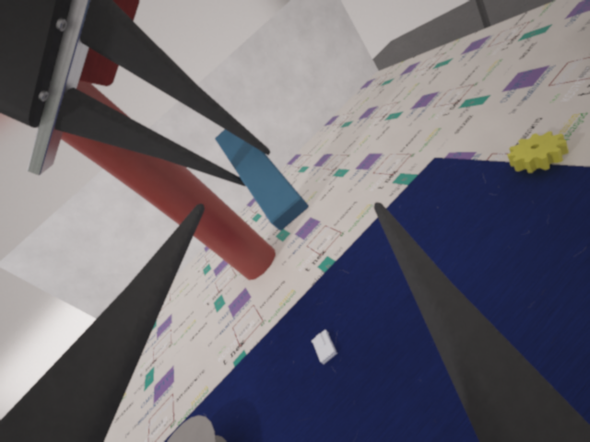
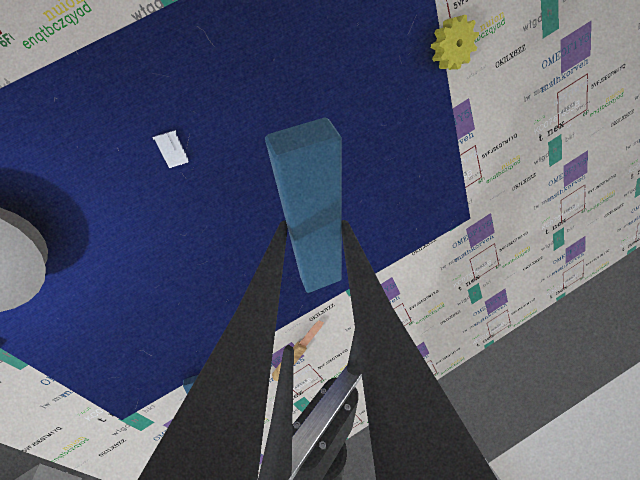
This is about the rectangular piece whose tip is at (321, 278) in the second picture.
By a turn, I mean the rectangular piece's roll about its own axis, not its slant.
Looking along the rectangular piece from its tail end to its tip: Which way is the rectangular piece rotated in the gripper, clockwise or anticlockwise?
anticlockwise
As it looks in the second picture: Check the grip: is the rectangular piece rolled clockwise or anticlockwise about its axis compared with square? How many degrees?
anticlockwise, 20 degrees
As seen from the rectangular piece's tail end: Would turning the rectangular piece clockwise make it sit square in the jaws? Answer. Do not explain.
yes
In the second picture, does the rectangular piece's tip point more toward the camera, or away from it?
away
